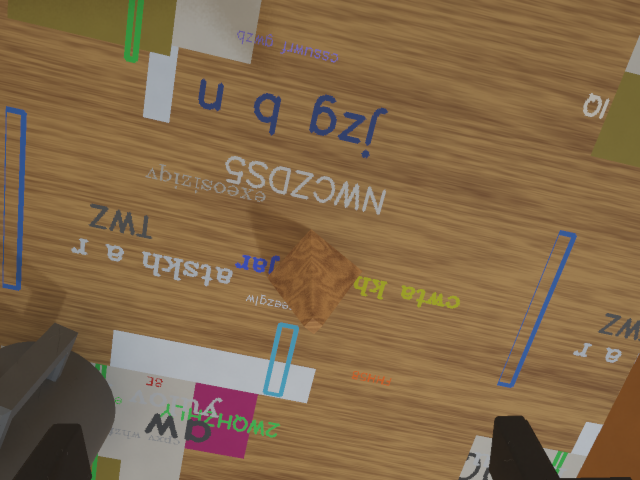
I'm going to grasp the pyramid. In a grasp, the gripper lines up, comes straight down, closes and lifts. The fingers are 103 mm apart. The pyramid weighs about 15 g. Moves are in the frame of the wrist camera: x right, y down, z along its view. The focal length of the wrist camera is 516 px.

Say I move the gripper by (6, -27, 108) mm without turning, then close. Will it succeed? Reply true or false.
true

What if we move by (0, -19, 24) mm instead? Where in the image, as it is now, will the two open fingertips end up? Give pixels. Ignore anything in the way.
(123, 355) and (464, 349)

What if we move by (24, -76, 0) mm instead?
(183, 152) and (586, 143)

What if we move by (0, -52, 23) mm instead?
(122, 247) and (465, 241)

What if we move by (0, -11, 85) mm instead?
(178, 342) and (424, 338)

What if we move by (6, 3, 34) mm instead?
(152, 416) and (473, 411)
